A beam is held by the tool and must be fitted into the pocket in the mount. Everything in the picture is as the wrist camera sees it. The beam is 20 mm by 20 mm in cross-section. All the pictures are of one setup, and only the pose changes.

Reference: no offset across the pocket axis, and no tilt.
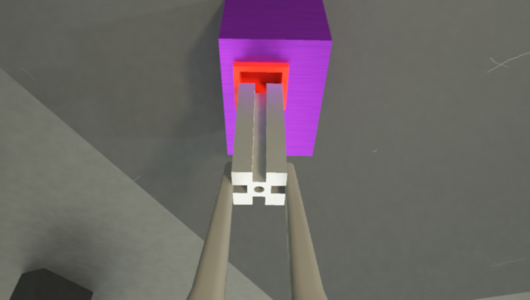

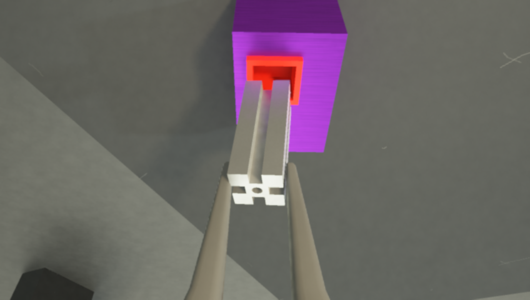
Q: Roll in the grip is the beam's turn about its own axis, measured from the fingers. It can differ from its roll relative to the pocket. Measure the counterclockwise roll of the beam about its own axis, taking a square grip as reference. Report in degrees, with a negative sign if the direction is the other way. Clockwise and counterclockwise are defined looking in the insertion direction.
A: 6
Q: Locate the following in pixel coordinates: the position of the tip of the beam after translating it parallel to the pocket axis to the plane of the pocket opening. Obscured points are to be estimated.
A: (269, 85)
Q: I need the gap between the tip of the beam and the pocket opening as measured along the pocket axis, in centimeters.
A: 0.89

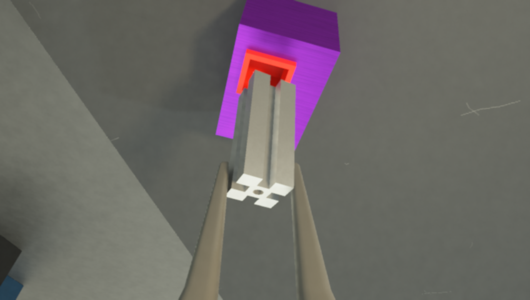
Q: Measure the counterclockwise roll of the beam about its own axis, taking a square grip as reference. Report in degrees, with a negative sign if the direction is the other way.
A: -23
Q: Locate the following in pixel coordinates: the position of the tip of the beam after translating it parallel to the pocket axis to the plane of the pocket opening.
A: (270, 64)
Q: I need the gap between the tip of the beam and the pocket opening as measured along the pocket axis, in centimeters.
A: 2.21

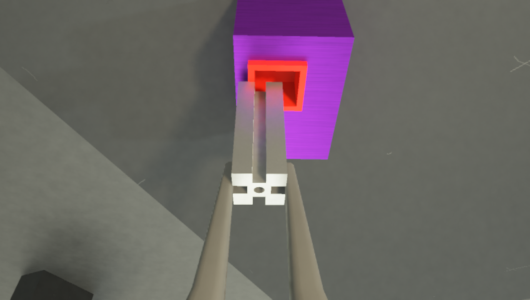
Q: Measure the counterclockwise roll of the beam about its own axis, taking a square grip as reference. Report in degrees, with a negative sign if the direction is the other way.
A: 0
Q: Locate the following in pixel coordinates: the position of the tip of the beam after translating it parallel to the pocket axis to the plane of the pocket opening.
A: (260, 98)
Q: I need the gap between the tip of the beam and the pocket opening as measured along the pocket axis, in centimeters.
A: 0.05

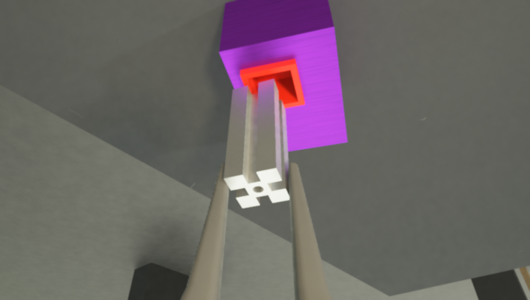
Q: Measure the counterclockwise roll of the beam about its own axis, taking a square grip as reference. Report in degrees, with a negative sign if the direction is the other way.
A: 19
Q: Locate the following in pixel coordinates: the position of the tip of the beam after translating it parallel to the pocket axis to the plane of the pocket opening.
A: (259, 92)
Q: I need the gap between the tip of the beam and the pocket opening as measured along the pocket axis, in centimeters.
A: 0.53

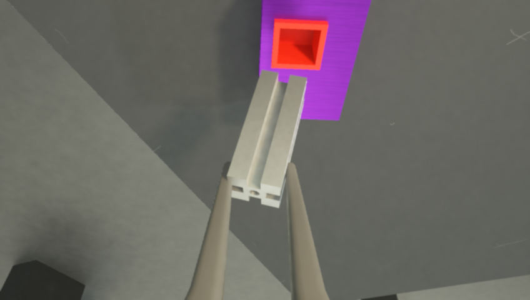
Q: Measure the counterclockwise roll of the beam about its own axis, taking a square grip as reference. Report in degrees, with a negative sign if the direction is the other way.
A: 2
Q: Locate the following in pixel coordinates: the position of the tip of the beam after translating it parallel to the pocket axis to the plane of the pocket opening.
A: (281, 49)
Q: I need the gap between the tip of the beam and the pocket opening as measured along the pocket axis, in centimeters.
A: 3.23

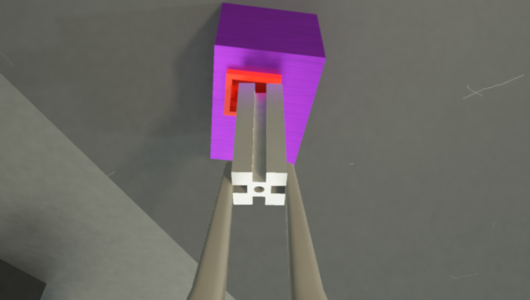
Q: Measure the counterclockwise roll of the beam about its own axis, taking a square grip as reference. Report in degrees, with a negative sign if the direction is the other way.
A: 0
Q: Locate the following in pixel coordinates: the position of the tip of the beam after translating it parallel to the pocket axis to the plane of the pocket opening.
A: (260, 91)
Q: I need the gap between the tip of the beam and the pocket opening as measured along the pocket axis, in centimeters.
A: 0.65

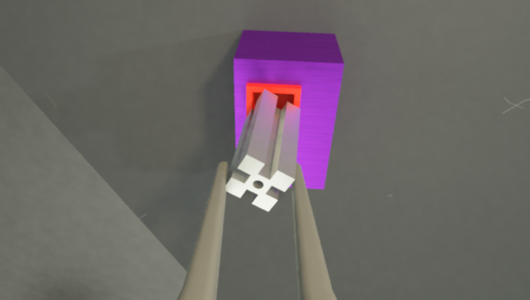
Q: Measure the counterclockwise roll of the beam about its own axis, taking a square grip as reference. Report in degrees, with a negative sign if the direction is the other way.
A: -28
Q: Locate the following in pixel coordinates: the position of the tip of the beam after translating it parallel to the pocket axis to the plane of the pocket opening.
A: (272, 112)
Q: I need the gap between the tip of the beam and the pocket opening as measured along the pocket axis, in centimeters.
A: 0.23
